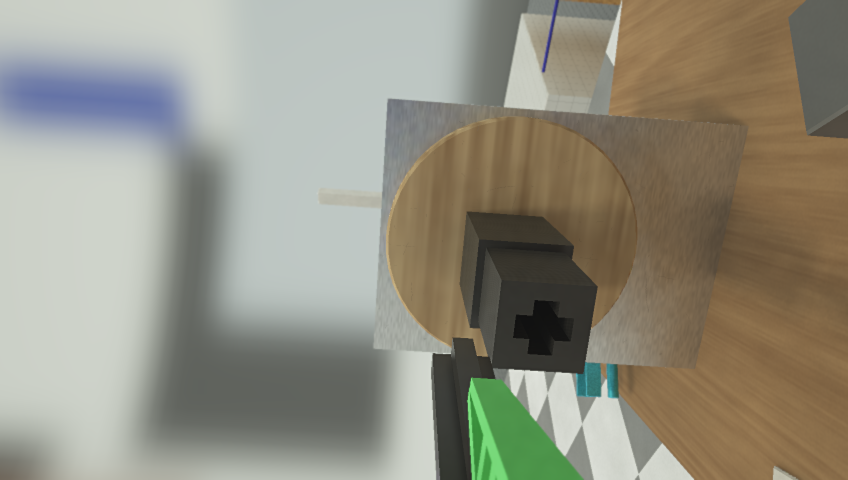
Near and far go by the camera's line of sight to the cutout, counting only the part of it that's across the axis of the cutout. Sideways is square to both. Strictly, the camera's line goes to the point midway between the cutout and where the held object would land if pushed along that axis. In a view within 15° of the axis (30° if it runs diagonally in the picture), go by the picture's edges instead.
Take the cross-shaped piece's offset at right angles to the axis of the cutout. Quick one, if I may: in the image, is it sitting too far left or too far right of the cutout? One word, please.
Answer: left
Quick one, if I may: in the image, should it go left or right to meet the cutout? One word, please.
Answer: right
